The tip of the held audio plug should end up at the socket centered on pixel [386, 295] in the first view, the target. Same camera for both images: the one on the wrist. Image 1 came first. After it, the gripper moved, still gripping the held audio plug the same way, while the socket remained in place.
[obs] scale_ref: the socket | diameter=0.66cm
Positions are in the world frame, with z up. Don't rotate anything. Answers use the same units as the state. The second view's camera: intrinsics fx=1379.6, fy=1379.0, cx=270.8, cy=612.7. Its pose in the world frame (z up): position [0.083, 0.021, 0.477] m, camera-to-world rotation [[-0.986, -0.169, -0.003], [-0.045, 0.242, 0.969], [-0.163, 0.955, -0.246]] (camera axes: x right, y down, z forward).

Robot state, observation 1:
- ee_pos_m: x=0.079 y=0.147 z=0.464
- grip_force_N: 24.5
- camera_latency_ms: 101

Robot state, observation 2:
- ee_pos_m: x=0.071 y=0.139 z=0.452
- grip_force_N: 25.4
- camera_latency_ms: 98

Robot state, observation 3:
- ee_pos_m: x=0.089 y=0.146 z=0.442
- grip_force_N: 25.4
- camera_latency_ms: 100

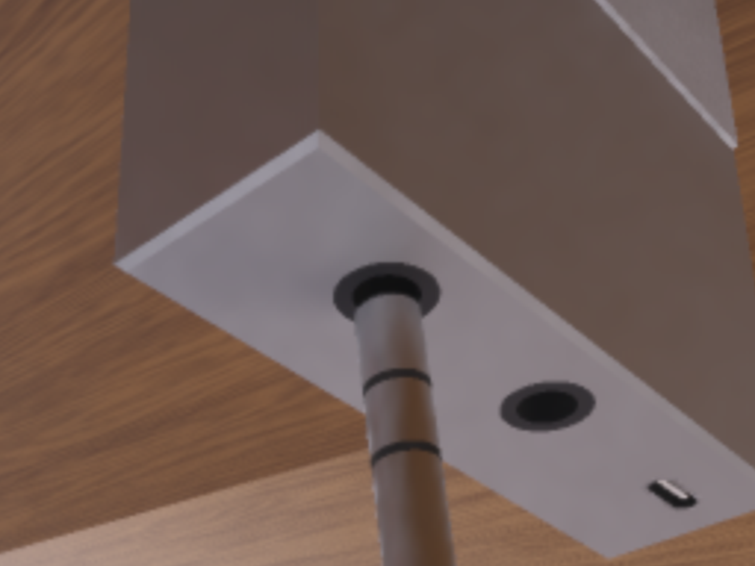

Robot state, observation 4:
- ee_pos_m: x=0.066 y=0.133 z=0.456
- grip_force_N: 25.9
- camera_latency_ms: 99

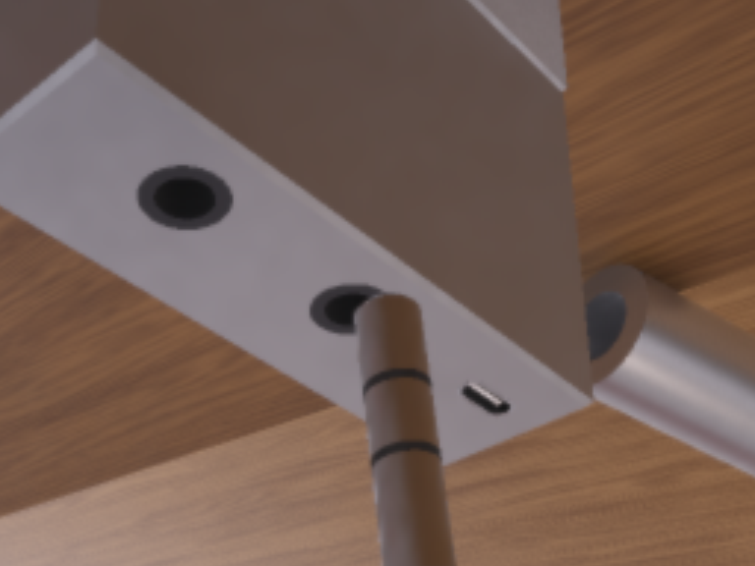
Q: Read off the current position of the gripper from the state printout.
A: x=0.066 y=0.133 z=0.456
